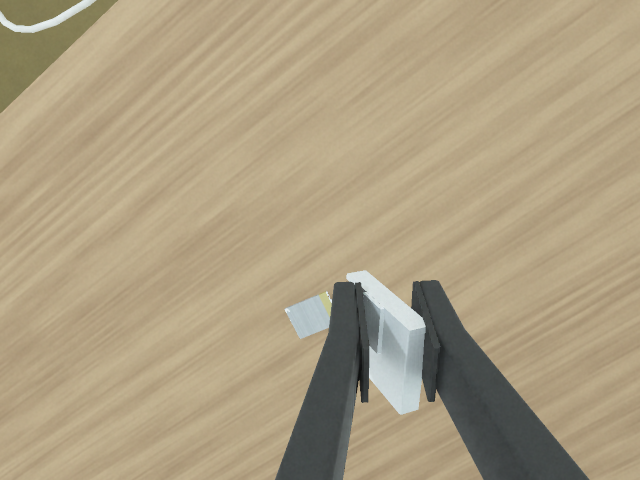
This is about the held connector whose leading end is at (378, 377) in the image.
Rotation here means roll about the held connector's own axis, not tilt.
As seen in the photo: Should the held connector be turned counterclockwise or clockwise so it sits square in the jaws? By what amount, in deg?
clockwise, 24.1 deg
